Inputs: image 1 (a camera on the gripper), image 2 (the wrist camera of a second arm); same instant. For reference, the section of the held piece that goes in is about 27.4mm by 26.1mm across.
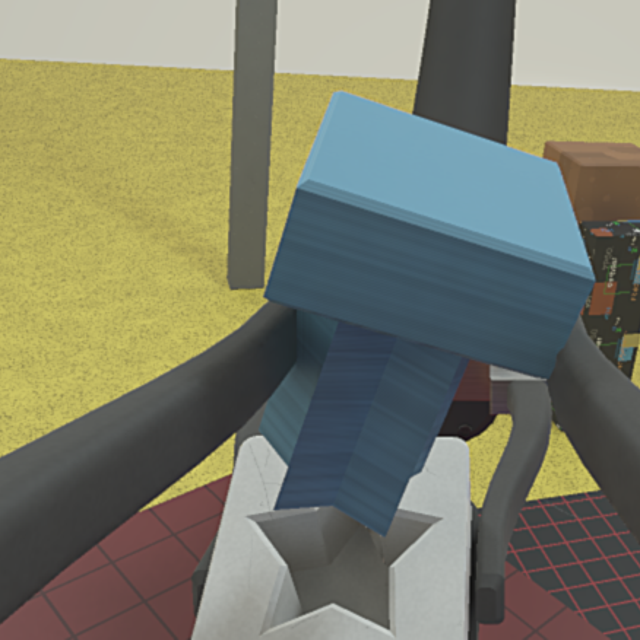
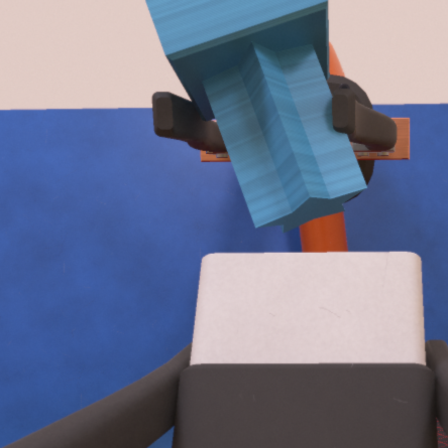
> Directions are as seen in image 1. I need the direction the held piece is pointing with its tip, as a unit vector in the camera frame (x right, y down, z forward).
[-0.34, 0.86, 0.38]

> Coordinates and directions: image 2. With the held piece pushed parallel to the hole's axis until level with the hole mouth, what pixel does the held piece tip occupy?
(309,292)

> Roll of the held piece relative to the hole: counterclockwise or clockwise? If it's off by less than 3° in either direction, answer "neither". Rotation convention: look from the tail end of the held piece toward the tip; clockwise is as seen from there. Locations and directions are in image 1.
neither

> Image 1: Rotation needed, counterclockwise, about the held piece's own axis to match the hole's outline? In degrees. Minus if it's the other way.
0

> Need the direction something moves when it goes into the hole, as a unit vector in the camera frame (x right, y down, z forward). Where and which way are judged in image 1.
[0.01, 0.74, 0.68]

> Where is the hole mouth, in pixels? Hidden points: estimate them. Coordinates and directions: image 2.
(318,296)

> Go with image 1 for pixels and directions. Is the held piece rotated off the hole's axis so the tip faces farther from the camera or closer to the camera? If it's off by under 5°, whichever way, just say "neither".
Closer

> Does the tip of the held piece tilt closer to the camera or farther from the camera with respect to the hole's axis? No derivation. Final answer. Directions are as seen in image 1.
Closer

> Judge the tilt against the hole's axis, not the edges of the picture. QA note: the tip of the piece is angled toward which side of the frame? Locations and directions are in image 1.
Left

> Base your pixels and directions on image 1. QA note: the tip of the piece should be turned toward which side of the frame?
Right

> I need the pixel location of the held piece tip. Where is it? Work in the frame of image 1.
(338,470)

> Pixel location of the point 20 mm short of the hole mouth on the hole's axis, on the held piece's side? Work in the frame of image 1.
(325,486)

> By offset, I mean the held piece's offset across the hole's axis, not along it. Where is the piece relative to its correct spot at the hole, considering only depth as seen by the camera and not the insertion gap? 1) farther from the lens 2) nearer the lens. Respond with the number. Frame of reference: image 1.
1

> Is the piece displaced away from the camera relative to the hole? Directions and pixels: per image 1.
Yes

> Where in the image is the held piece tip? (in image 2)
(312,212)

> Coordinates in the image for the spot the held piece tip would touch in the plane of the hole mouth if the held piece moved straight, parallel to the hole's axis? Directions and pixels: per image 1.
(352,535)

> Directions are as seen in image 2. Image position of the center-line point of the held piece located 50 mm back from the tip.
(241,23)

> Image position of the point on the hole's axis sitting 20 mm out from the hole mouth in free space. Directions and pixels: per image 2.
(320,219)

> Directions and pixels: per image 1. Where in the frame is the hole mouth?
(339,548)

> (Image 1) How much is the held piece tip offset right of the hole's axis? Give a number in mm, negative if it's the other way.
3

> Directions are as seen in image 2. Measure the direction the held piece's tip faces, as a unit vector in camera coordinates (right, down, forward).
[0.35, 0.93, -0.08]

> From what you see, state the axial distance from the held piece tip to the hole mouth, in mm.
21 mm
